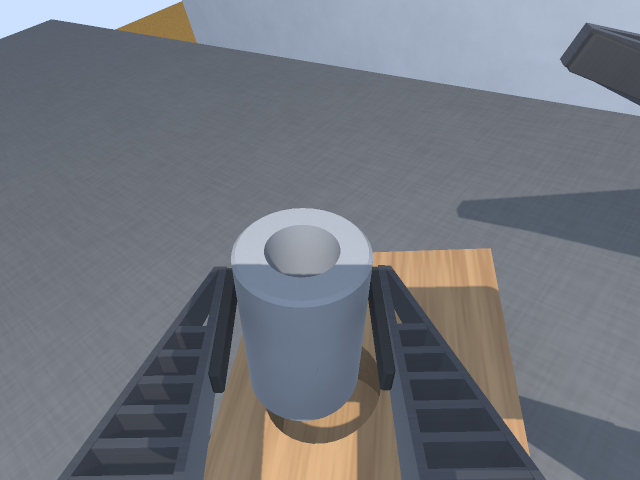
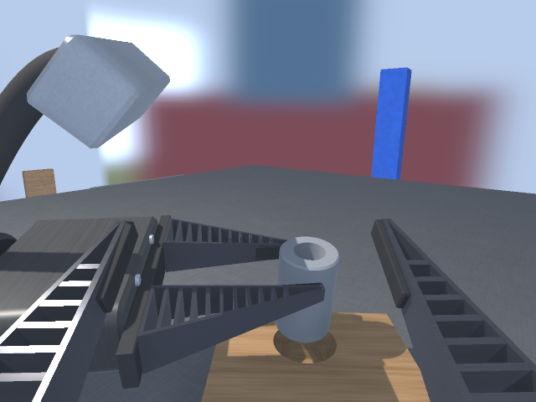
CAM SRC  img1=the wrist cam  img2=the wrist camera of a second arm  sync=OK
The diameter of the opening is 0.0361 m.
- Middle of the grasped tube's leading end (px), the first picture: [304, 369]
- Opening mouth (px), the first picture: [321, 384]
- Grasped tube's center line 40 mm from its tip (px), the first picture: [302, 272]
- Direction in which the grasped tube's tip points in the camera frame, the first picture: [-0.01, 0.74, 0.67]
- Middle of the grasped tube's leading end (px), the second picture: [302, 321]
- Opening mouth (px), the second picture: [304, 341]
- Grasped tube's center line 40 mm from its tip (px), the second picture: [308, 262]
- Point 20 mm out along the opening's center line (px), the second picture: [306, 309]
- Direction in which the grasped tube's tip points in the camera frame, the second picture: [-0.04, 0.91, 0.41]
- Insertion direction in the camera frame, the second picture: [-0.02, 0.97, 0.22]
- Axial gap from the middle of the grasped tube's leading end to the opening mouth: 11 mm
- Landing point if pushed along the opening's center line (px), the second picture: [301, 337]
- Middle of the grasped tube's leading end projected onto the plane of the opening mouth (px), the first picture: [311, 388]
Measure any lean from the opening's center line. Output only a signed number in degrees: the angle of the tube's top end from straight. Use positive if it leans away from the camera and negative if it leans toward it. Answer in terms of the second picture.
-11
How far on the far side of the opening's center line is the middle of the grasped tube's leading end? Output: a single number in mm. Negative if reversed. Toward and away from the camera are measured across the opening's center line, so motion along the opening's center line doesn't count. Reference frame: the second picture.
3
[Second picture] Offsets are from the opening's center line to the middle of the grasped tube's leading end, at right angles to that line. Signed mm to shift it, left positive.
-2 mm
